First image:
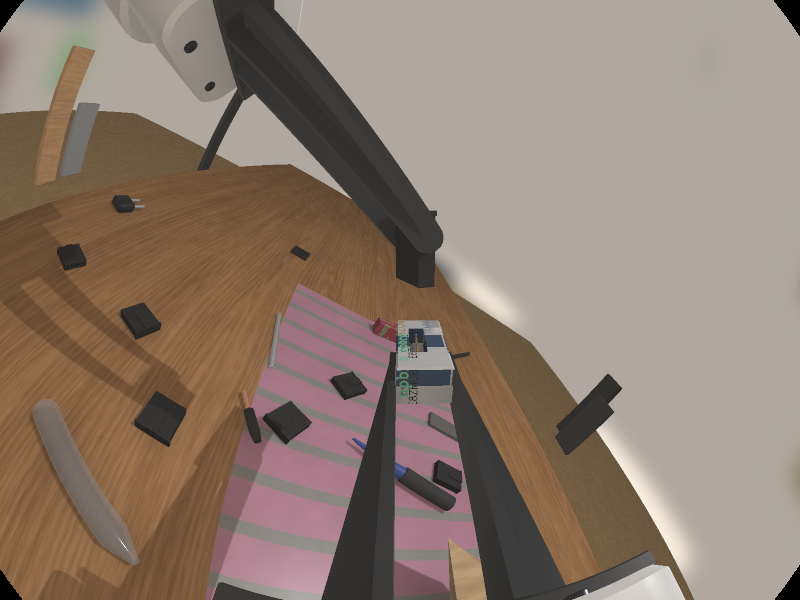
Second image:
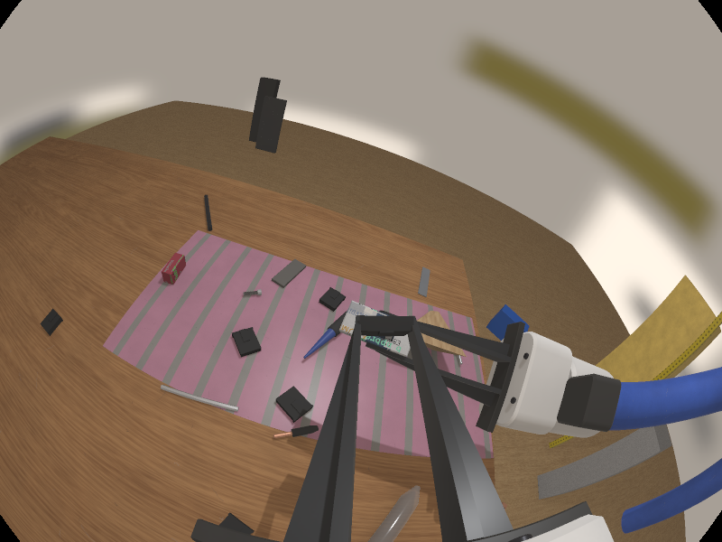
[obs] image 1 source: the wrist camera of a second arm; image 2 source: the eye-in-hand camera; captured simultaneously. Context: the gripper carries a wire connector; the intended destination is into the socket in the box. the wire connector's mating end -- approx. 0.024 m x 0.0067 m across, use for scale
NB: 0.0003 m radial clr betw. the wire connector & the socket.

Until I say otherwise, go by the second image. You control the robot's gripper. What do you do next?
Swing the wire connector's rear end 3 deg right, pivoting on its leading end. Turn it 21 deg clockwise, as seen from its rear end. Move the wire connector 0.7 mm left and 2.6 mm up in the image. Then slide it straight in.
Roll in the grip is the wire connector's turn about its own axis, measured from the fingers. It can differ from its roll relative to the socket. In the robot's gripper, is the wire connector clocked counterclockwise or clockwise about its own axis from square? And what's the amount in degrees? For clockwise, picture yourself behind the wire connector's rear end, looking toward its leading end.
0 deg
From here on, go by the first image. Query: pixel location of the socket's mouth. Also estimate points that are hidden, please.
[417, 339]
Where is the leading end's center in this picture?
[413, 282]
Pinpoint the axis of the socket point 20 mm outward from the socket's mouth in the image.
[418, 295]
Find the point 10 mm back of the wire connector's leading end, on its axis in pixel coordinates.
[413, 257]
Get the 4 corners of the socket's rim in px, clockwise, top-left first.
[408, 328], [423, 328], [427, 351], [410, 351]
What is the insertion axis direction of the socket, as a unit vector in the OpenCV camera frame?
[0.00, 0.95, 0.30]
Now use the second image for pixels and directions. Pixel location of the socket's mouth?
[377, 330]
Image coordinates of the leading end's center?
[382, 330]
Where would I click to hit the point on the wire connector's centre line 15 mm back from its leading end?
[384, 327]
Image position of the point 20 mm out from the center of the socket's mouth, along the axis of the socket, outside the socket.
[380, 327]
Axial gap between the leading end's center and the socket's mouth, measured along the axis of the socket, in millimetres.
26.4 mm
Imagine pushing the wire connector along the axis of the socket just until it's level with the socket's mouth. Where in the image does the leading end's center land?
[378, 334]
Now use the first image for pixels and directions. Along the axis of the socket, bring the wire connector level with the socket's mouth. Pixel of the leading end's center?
[412, 340]
